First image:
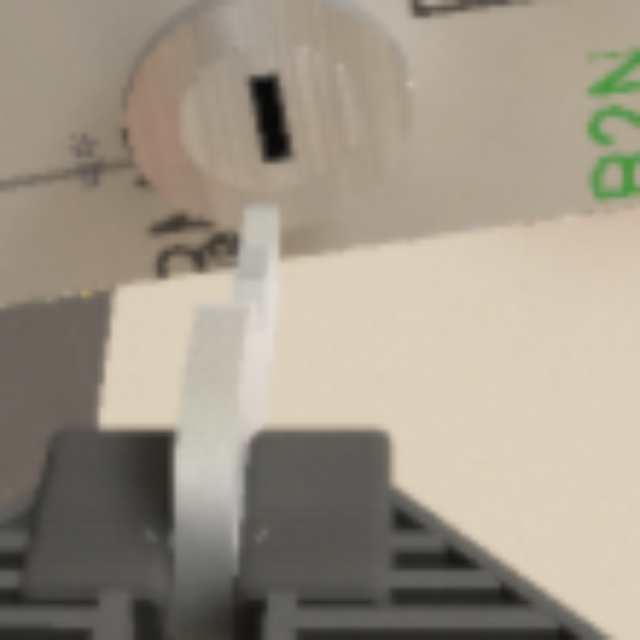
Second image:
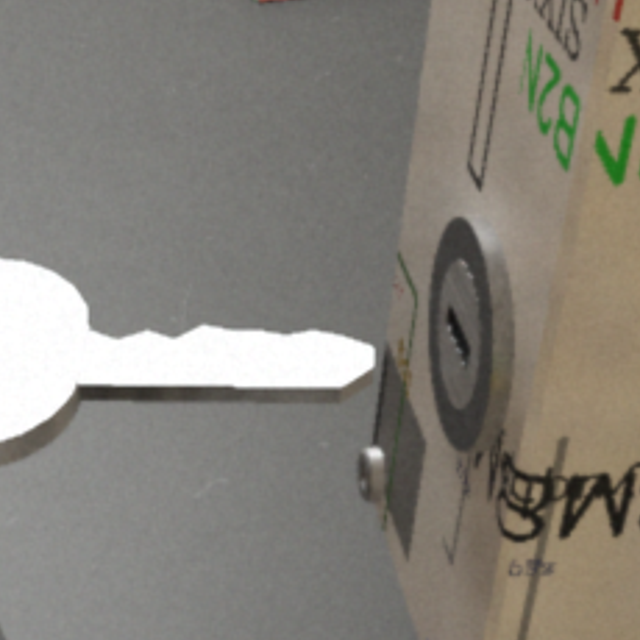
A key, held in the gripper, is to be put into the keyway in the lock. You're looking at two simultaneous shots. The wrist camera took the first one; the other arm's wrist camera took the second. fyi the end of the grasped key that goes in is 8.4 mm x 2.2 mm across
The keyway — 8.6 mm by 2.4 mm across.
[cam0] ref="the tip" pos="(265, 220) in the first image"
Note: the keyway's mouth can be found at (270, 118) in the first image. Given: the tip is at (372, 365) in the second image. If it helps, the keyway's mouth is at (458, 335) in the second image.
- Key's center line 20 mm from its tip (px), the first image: (248, 361)
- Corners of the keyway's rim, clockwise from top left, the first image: (246, 77), (277, 72), (293, 159), (263, 163)
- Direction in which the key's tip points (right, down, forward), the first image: [0.00, -0.60, 0.80]
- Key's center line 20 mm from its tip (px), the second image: (160, 363)
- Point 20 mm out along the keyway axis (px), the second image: (253, 339)
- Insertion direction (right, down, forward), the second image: [0.98, -0.03, 0.22]
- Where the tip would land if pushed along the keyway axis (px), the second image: (463, 363)
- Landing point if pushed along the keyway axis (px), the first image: (258, 150)
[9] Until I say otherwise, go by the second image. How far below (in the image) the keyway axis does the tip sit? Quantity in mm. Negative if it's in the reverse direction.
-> 3
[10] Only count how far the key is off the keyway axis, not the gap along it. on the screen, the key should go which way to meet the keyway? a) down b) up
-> b
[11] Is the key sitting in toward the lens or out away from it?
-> in
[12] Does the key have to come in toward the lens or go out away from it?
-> out
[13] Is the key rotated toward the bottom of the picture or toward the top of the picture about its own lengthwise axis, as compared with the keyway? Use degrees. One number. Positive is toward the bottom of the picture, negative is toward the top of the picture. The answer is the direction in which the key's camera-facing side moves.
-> 7
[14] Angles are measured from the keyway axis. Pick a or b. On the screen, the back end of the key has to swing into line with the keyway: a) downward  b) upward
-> a
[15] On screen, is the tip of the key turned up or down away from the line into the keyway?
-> down
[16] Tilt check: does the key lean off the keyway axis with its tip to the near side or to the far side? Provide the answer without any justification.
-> Near side
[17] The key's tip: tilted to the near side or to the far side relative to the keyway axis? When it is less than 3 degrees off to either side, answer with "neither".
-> Near side
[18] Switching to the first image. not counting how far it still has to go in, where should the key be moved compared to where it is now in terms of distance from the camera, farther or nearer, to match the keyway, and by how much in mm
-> nearer, 3 mm
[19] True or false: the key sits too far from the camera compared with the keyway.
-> True
